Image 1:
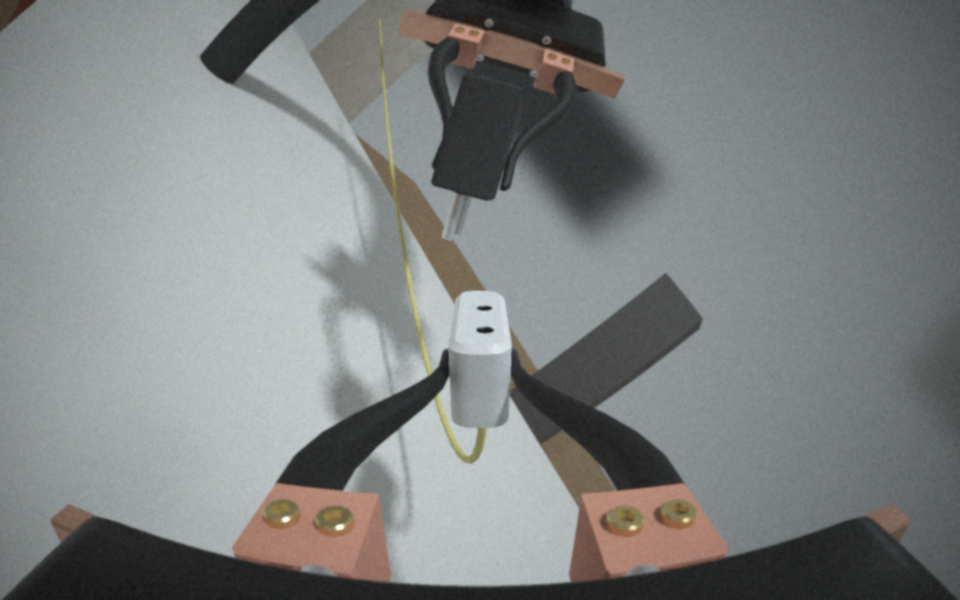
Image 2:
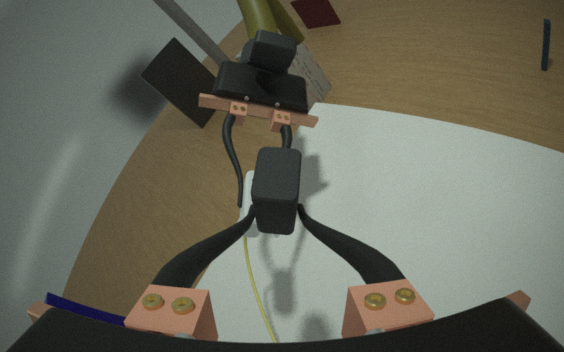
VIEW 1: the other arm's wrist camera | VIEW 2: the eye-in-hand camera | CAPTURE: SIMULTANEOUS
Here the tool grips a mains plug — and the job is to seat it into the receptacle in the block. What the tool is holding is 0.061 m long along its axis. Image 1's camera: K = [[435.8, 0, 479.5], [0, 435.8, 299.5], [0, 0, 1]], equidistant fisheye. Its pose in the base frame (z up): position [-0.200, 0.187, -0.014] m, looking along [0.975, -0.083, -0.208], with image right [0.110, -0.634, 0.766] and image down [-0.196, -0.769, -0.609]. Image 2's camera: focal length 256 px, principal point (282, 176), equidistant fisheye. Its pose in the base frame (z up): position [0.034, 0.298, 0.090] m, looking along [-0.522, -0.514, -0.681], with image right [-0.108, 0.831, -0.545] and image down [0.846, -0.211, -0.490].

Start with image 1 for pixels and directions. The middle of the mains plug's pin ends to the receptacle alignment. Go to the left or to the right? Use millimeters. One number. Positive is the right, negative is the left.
11.6
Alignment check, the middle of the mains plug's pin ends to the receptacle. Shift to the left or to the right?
right
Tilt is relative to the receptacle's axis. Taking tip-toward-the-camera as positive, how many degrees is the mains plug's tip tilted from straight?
3 degrees
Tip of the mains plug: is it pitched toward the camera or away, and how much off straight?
Toward, 3°
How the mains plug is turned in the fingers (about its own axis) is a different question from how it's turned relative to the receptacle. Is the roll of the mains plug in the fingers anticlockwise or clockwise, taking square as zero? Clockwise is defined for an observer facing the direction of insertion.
clockwise
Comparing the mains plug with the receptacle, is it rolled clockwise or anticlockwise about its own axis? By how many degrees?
7° clockwise
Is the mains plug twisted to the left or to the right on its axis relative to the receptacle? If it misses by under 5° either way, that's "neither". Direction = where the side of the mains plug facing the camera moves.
left
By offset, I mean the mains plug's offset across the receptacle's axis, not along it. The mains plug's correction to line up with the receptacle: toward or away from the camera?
Toward
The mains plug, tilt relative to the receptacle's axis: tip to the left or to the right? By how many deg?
17° left
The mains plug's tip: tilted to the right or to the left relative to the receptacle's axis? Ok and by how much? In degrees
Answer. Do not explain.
17° left
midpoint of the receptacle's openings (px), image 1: (484, 318)
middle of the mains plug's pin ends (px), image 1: (451, 236)
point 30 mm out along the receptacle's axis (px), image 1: (485, 226)
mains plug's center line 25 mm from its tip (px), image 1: (469, 175)
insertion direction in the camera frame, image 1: [0.00, 0.94, 0.33]
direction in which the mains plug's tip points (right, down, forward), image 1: [-0.28, 0.92, 0.26]
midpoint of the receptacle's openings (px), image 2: (254, 190)
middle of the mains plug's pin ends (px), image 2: (277, 222)
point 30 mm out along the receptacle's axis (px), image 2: (263, 167)
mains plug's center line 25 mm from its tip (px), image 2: (277, 205)
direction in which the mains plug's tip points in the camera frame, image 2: [-0.01, 0.56, 0.83]
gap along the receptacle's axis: 19.5 mm
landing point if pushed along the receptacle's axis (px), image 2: (270, 233)
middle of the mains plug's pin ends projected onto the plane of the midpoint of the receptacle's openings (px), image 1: (452, 283)
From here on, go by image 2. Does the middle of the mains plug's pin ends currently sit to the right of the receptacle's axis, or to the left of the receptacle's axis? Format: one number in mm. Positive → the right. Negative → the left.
25.9
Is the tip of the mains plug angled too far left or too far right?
Too far right
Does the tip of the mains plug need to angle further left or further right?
Further left
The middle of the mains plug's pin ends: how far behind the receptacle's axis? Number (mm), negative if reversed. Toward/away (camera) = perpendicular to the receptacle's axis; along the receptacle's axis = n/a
-30.5
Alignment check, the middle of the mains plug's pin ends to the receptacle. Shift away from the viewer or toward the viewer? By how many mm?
30.5 mm away
